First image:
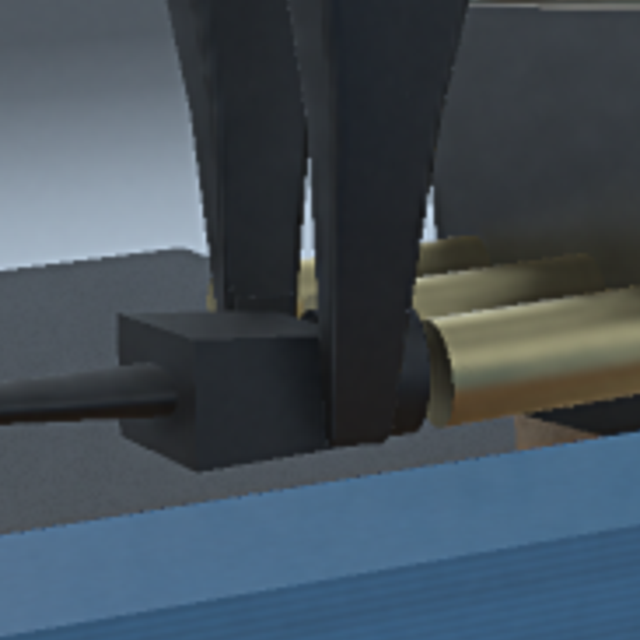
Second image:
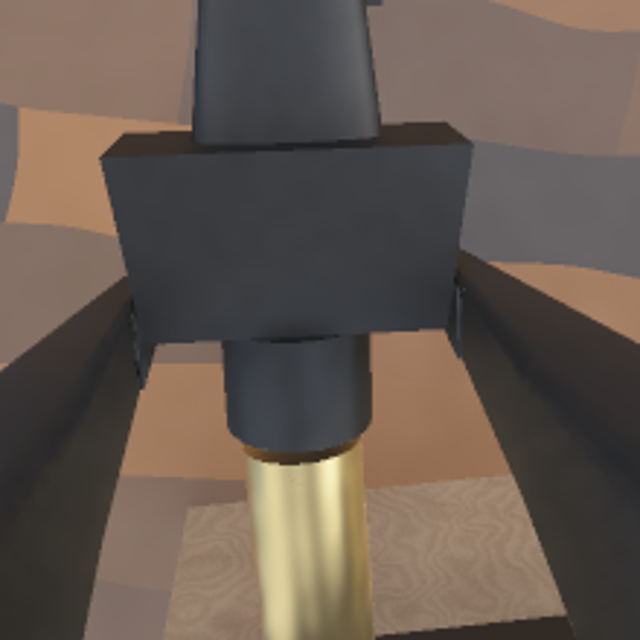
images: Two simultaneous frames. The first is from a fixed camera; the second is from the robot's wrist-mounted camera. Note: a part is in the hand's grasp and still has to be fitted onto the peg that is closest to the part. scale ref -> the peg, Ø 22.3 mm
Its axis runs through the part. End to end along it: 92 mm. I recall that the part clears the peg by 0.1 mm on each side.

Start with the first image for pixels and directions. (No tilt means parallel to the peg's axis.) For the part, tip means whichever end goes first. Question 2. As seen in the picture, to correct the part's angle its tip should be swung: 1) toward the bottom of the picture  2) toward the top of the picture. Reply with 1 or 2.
2

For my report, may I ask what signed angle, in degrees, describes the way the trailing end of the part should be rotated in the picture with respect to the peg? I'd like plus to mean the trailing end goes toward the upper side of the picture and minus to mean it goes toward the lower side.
-4.1°

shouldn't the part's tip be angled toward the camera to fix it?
no

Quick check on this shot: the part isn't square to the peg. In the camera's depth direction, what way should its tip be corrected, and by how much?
Away from the camera, 1.8°

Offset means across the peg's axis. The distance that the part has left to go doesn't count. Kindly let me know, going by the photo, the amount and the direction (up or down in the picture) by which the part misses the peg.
Up, 2 mm

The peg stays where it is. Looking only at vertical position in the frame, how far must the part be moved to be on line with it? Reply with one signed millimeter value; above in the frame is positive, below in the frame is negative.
-2 mm

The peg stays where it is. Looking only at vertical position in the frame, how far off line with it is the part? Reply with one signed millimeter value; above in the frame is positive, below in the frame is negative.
+2 mm
